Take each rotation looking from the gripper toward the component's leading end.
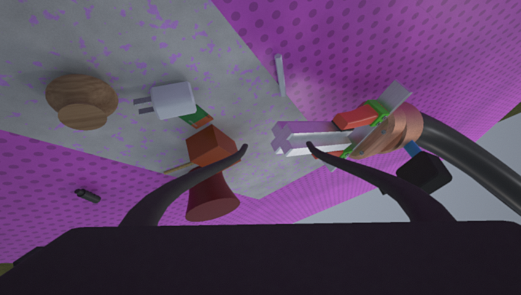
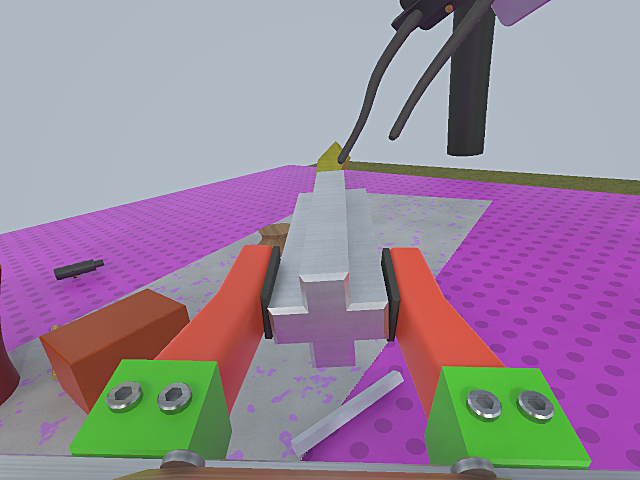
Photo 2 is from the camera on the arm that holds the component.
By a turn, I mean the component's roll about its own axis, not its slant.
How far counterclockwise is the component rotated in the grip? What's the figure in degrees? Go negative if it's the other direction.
6

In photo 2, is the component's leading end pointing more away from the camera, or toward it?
away

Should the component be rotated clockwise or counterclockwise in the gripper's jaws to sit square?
clockwise
